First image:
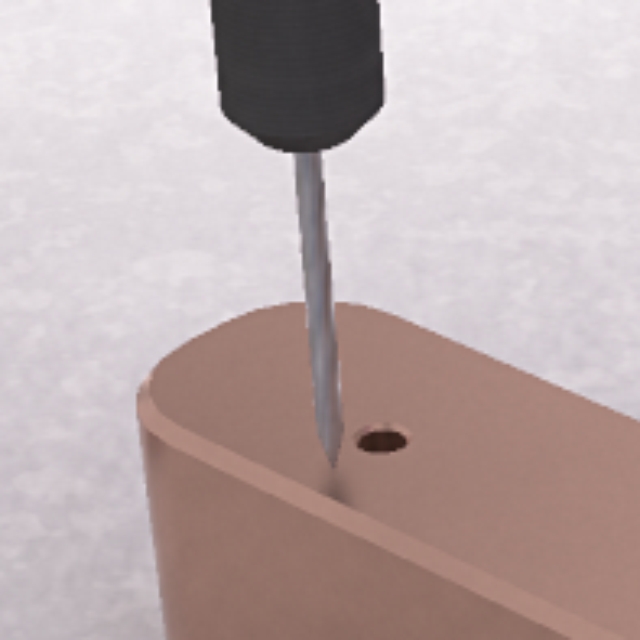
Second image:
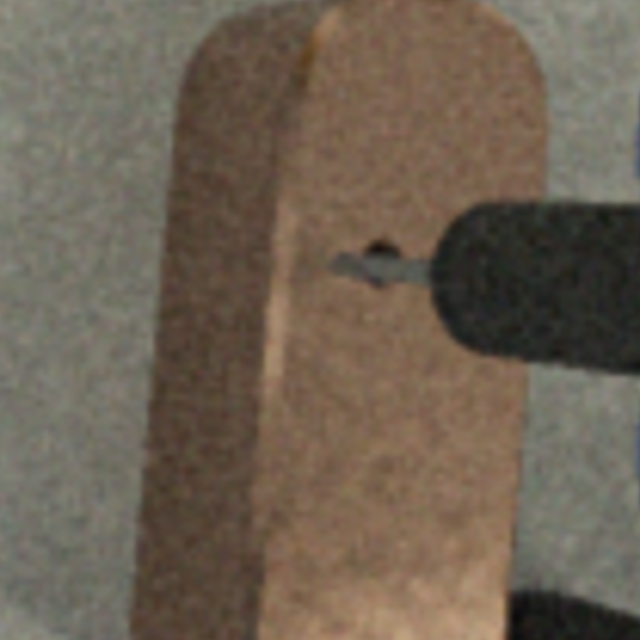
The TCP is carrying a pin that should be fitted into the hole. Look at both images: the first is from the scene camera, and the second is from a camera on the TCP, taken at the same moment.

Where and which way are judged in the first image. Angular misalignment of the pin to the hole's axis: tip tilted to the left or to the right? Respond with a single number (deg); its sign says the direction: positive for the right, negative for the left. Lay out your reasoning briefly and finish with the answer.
Tip at (333, 467)
30 mm back along its center line: (297, 40)
If it were straight, that would be at (295, 42)
The difference has a component of 2.9 px to the right
At about 16.45 px/mm, that's 2.9 / 16.45 = 0.2 mm
Its back end leans asin(0.2 / 30) = 0° that way
=> 0
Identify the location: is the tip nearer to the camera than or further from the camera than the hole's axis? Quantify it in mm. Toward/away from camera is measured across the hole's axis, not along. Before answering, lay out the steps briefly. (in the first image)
The first image: tip at (333, 467), hole at (382, 438)
The second image: tip at (325, 264), hole at (384, 264)
Let g be the gap along the axis, d the offset away from the first image's camera, and s the offset to the right in the first image
s ≈ -3.4 mm
In the first image it looks -1.7 mm out along the axis: 0.86 g + 0.51 d = -1.7
In the second image it looks 0.3 mm across the axis (down is positive): -0.74 d + 0.68 s = 0.3
Solving: g = 0.1 mm, d = -3.5 mm
=> 3.5 mm nearer
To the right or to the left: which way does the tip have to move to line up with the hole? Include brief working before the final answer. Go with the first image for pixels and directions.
Tip at (333, 467), hole at (382, 438)
Gap along the axis ≈ 0.2 mm
Pushed straight in, it lands at (333, 469)
Its miss has a component of 51.0 px to the left
Scale that way ≈ 15.05 px/mm
Offset = 51.0 / 15.05 = 3.4 mm
=> right
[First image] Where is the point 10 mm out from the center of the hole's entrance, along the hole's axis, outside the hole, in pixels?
(371, 304)
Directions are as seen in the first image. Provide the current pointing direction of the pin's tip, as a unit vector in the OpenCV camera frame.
[0.02, 0.78, 0.62]
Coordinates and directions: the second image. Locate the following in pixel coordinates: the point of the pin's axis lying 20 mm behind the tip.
(454, 274)
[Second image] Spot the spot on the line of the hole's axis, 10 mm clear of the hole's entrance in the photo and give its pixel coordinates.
(447, 269)
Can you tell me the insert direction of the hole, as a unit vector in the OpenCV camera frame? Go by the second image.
[-0.41, 0.00, 0.91]
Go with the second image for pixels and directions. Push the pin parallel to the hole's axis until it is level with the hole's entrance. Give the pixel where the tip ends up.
(324, 263)
